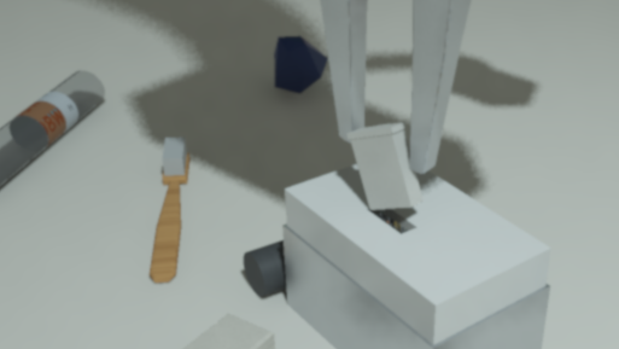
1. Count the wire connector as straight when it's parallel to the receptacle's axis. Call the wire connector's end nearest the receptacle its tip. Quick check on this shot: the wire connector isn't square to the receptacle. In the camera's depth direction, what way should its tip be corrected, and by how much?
Away from the camera, 19°

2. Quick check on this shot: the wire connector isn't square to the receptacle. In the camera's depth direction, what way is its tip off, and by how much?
Toward the camera, 19°

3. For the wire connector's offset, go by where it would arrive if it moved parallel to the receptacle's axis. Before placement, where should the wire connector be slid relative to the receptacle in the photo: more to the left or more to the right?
It should be slid more to the left.

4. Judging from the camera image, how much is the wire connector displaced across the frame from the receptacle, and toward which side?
1.6 mm toward the right

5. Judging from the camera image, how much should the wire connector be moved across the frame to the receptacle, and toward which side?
1.6 mm toward the left

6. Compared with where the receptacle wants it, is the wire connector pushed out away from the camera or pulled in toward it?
Pushed out

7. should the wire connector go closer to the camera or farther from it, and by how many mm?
closer to the camera, 1.3 mm

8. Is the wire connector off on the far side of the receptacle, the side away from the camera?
Yes

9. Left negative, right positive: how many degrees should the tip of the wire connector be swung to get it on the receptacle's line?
-16°

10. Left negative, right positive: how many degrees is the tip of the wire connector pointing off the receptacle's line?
16°

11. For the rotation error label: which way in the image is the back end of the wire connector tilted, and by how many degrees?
Left, 16°
